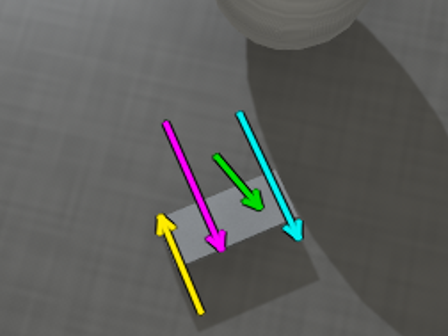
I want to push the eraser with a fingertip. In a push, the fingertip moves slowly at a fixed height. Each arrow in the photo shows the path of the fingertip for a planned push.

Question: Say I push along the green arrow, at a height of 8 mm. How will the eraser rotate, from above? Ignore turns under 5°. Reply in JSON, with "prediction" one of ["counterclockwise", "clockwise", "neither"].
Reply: {"prediction": "clockwise"}
